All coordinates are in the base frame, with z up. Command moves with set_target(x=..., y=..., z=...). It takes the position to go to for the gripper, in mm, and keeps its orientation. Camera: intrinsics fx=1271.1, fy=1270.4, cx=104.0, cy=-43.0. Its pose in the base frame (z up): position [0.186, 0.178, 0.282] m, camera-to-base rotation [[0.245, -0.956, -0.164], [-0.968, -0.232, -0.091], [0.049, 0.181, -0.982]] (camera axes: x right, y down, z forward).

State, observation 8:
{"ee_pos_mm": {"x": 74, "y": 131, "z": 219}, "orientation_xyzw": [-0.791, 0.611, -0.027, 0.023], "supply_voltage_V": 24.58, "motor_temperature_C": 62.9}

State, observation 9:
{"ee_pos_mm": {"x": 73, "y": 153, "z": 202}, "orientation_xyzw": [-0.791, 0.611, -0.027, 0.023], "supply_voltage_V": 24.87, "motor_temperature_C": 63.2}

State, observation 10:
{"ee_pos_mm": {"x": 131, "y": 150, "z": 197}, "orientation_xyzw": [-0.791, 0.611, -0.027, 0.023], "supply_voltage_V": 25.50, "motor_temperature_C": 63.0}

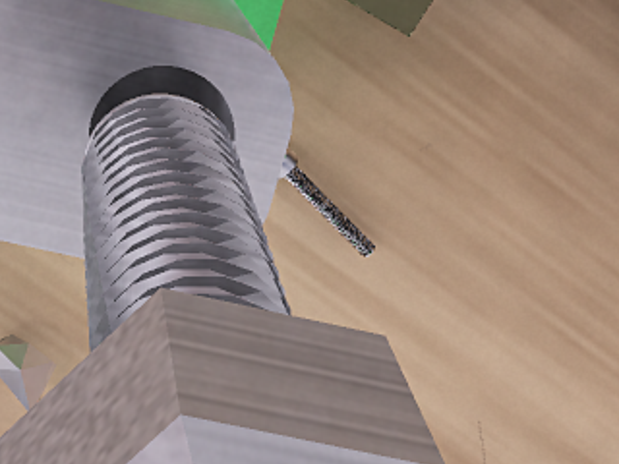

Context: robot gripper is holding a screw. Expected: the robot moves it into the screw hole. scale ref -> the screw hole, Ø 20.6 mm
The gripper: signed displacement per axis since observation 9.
{"x": 58, "y": -3, "z": -5}
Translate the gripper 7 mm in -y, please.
set_target(x=131, y=143, z=197)
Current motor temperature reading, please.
63.0 C
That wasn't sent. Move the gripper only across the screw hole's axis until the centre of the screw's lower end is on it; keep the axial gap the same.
set_target(x=130, y=148, z=197)
